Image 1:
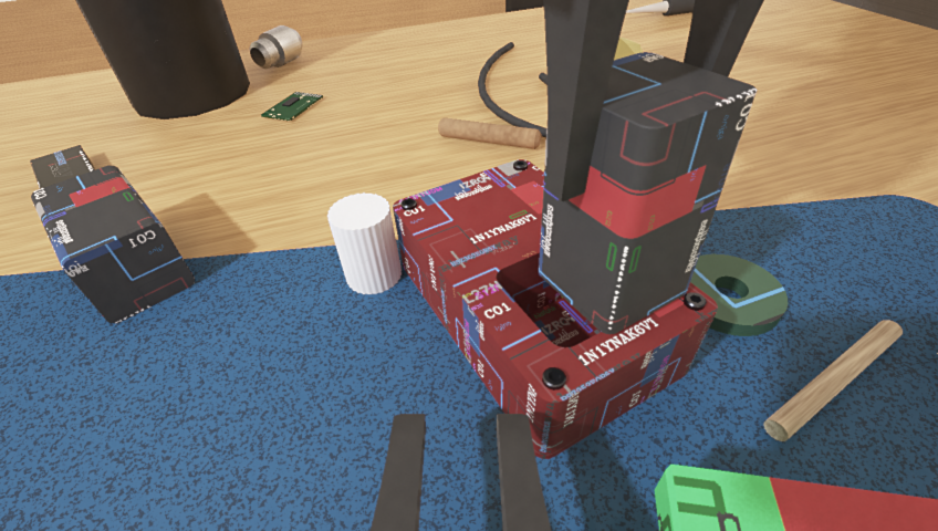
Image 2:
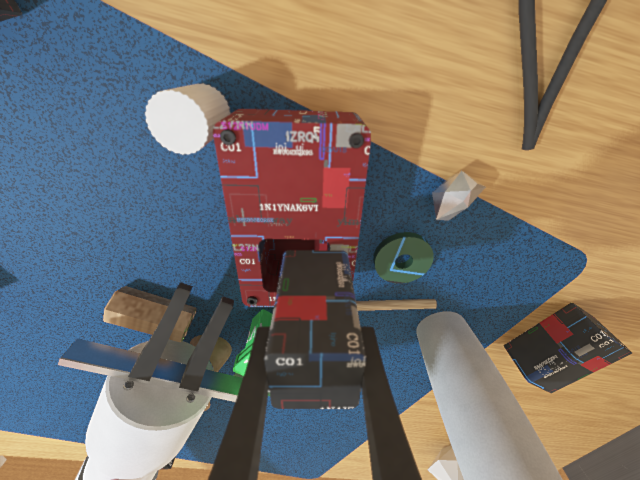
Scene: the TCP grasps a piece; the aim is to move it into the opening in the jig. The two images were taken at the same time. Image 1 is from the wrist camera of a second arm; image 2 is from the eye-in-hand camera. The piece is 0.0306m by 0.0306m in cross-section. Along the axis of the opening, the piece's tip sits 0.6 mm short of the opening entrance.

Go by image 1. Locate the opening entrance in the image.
(571, 286)

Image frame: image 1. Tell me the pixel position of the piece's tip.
(610, 280)

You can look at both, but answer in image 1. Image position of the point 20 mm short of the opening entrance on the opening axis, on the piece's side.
(580, 231)

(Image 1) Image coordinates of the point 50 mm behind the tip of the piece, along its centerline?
(643, 110)

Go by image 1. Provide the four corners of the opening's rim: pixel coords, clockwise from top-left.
(490, 273), (580, 235), (659, 301), (560, 353)

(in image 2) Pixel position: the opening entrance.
(294, 267)

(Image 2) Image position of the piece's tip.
(315, 275)

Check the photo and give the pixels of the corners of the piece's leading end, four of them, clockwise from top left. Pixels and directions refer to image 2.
(283, 249), (348, 250), (344, 298), (286, 298)

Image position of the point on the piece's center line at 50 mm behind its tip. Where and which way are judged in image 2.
(315, 367)

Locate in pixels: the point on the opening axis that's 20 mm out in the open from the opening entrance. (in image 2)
(291, 297)

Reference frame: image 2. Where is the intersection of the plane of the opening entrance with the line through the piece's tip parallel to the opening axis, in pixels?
(315, 274)

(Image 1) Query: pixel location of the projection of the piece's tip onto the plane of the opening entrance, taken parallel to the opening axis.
(609, 282)

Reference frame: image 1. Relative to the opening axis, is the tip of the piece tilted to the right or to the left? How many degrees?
Right, 1.4°

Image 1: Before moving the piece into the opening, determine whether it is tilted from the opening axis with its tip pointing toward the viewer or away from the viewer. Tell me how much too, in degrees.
Toward, 1.1°

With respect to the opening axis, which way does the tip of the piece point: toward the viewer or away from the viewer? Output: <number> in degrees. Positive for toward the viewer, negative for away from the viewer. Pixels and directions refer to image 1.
1.1

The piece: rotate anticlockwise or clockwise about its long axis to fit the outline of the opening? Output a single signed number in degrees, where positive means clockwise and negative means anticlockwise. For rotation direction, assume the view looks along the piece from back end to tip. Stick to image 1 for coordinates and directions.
1.0

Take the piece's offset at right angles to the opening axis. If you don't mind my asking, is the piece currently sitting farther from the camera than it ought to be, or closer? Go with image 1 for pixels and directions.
farther

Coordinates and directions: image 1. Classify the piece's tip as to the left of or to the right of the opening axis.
Right
